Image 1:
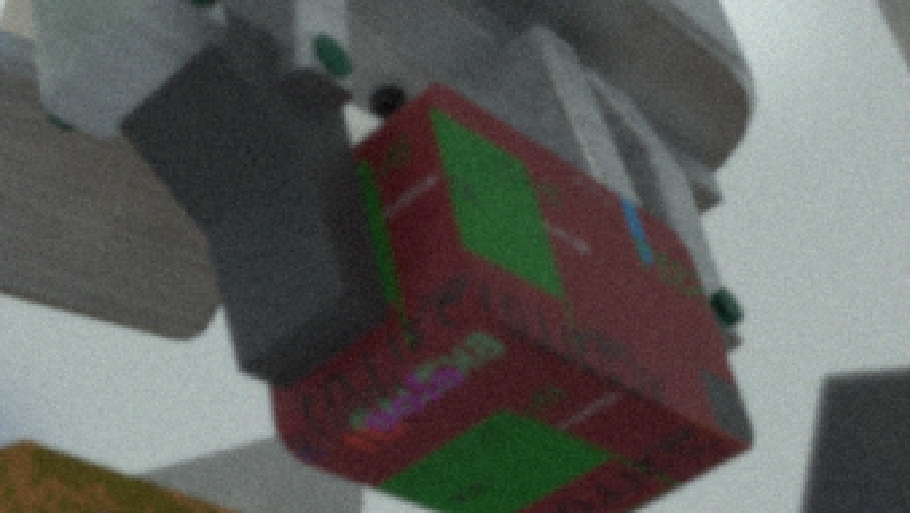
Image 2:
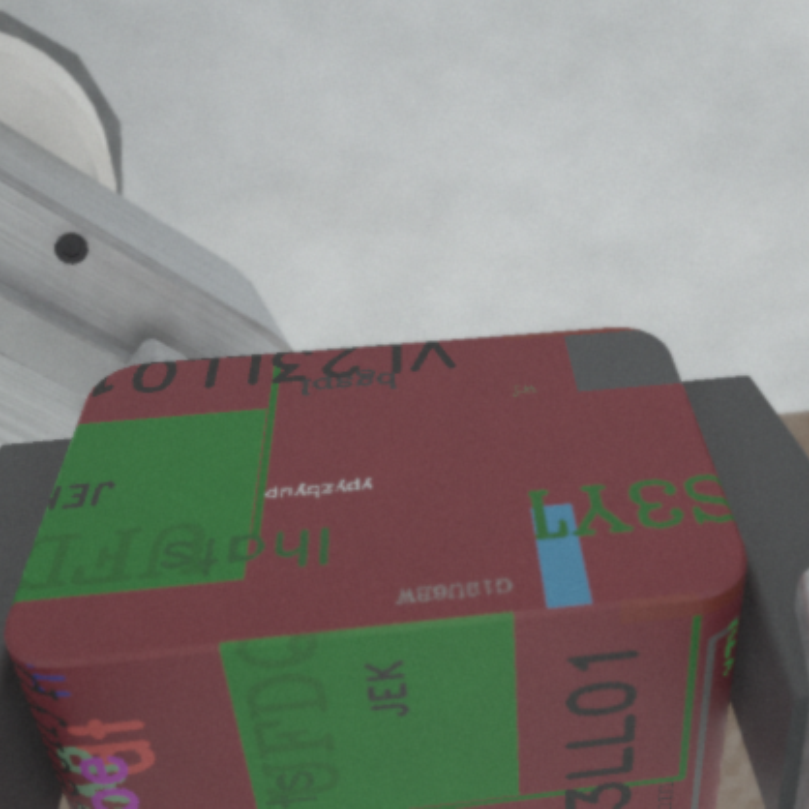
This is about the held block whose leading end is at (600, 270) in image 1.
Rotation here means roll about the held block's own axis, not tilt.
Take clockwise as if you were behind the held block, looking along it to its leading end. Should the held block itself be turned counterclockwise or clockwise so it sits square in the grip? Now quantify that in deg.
0°

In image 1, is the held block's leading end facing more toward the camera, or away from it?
toward
